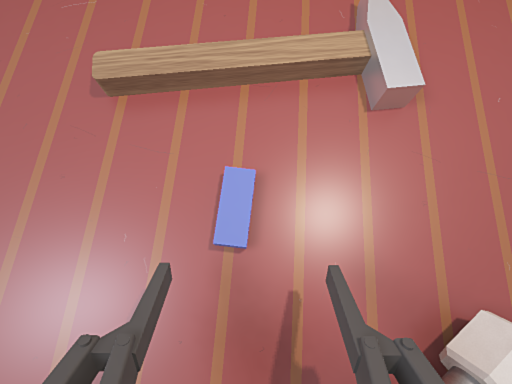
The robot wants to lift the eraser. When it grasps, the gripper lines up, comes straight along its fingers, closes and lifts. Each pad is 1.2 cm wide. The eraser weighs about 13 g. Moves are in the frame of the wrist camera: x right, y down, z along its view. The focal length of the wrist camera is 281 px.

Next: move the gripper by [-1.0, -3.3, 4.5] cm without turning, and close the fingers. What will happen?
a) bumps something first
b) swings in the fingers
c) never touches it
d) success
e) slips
d

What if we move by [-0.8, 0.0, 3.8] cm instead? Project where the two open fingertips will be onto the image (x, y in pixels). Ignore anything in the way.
[176, 255] and [301, 257]

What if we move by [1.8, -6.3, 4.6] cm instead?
[216, 164] and [336, 166]

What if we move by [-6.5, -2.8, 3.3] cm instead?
[88, 214] and [217, 217]

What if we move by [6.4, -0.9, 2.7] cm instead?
[282, 244] and [414, 247]

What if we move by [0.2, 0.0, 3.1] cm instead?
[188, 258] and [318, 260]

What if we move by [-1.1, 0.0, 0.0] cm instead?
[150, 271] and [306, 273]

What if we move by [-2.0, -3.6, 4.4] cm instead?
[162, 203] and [283, 205]
